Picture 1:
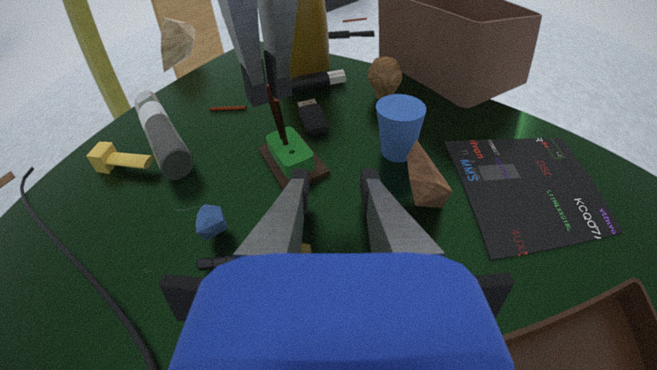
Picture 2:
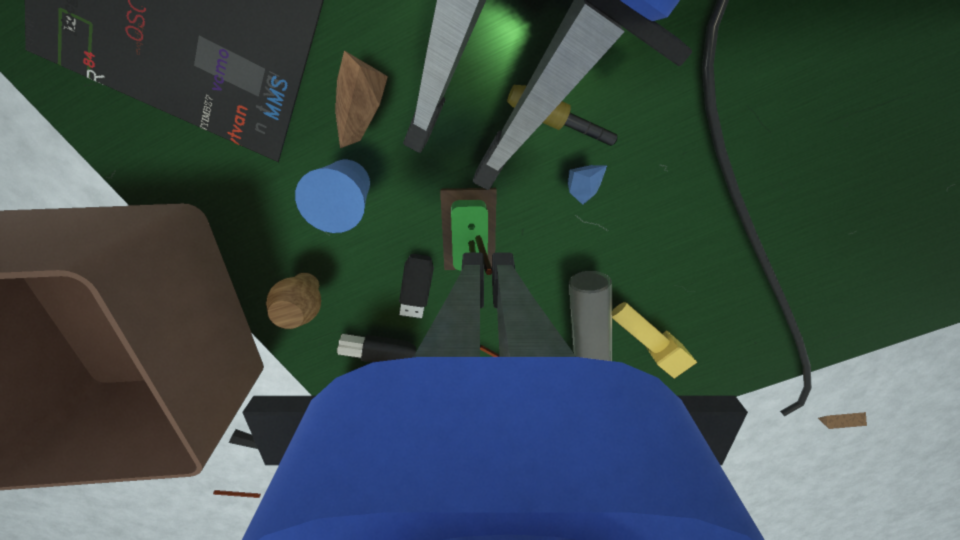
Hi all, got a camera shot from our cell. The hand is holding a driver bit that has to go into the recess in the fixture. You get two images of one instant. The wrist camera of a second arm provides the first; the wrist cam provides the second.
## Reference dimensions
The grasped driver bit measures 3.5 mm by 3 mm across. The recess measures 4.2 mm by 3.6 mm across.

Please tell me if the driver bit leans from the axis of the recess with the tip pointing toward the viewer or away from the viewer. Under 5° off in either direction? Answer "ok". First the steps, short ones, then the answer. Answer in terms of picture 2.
If it were straight, the driver bit would be seen about 24° from end-on
It's seen about 25° from end-on
Its rear end leans 25 - 24 = 1° away from the viewer, so its tip points toward the viewer
Final answer: ok
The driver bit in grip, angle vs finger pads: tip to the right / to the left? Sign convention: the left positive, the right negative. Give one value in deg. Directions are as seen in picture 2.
8
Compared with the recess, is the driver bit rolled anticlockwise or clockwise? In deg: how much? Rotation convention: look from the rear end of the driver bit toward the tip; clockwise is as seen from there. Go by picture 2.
Hard to tell from this view: probably between 24° clockwise and 15° anticlockwise. A closer look or another angle would help.
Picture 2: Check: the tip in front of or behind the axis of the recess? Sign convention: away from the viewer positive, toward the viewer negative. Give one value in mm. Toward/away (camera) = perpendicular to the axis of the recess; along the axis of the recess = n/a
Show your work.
Picture 2: tip at (478,237), recess at (471,226)
Picture 1: tip at (283,138), recess at (291,151)
Let g be the gap along the axis, d the offset away from picture 2's camera, and s the offset to the right in picture 2
s ≈ 2.7 mm
In picture 2 it looks 6.0 mm out along the axis: 0.38 g + 0.92 d - 0.02 s = 6.0
In picture 1 it looks 8.9 mm out along the axis: 0.78 g + 0.58 d - 0.24 s = 8.9
Solving: g = 10.6 mm, d = 2.2 mm
Final answer: 2.2
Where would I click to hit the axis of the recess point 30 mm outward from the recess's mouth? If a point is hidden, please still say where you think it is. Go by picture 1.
(283,110)
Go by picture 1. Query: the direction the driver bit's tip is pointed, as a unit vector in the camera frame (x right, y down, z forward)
[0.15, 0.67, 0.73]
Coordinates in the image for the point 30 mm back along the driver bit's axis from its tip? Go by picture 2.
(487,265)
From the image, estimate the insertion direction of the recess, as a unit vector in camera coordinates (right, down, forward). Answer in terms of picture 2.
[-0.07, -0.48, 0.87]
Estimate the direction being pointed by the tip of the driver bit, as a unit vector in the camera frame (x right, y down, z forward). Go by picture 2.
[-0.13, -0.48, 0.87]
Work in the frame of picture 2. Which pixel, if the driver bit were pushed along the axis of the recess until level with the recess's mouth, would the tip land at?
(476,229)
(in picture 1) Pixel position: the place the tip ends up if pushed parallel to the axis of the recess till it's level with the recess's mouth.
(286,152)
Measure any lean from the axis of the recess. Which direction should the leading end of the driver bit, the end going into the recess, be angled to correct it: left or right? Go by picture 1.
left
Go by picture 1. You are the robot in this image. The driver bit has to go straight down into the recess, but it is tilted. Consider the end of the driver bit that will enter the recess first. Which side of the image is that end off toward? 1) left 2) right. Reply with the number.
2
